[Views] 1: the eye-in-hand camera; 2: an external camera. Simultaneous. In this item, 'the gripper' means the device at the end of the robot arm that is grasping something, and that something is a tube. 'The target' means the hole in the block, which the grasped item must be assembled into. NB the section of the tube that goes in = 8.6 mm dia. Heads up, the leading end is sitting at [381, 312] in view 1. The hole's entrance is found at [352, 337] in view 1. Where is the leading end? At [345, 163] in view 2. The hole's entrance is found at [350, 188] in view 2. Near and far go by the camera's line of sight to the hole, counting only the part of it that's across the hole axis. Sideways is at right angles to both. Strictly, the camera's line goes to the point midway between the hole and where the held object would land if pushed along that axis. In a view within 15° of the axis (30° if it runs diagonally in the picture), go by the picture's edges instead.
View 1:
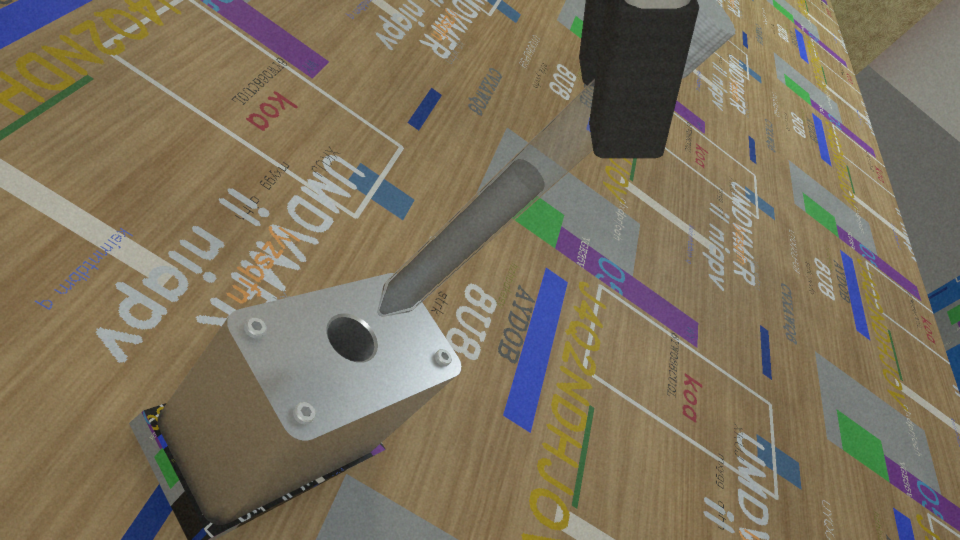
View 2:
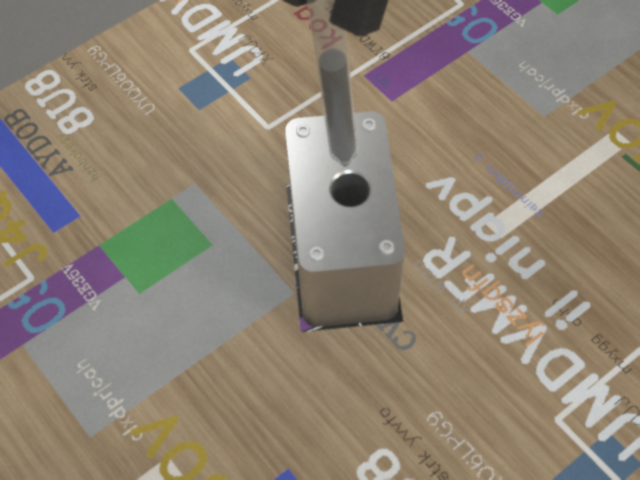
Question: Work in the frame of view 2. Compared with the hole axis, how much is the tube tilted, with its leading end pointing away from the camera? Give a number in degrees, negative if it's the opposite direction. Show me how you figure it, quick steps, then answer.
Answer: If it were straight, the tube would be seen about 31° from end-on
It's seen about 32° from end-on
Its back end leans 32 - 31 = 1° away from the camera, so its leading end points toward the camera
Answer: -1
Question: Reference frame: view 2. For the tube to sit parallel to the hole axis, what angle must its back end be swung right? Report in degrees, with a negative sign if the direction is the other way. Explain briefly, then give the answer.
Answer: Leading end at [345, 163]
50 mm back along its center line: [332, 62]
If it were straight, that would be at [346, 65]
The difference has a component of 14.1 px left
At about 3.82 px/mm, that's 14.1 / 3.82 = 3.7 mm
Its back end leans asin(3.7 / 50) = 4° that way, so its leading end points right
Answer: 4
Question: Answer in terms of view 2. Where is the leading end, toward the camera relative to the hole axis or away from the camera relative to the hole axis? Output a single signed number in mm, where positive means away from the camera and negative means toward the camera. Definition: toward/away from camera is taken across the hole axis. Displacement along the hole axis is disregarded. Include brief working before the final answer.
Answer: View 2: leading end at [345, 163], hole at [350, 188]
View 1: leading end at [381, 312], hole at [352, 337]
Let g be the gap along the axis, d the offset away from view 2's camera, and s the offset to the right in view 2
s ≈ -1.7 mm
In view 2 it looks 7.5 mm out along the axis: 0.5 g + 0.87 d = 7.5
In view 1 it looks 8.2 mm out along the axis: 0.71 g - 0.61 d + 0.35 s = 8.2
Solving: g = 13.3 mm, d = 1.0 mm
Answer: 1.0
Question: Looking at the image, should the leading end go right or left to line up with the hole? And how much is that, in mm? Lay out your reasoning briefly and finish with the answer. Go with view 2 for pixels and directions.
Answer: Leading end at [345, 163], hole at [350, 188]
Gap along the axis ≈ 13.4 mm
Pushed straight in, it lands at [345, 185]
Its miss has a component of 5.4 px left
Scale that way ≈ 3.18 px/mm
Offset = 5.4 / 3.18 = 1.7 mm
Answer: 1.7 mm right
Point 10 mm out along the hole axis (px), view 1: [373, 314]
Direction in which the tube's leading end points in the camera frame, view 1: [-0.60, 0.52, 0.61]
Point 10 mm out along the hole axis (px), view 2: [350, 172]
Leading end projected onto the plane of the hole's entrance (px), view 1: [352, 344]
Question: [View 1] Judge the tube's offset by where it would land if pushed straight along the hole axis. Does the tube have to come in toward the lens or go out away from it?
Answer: out
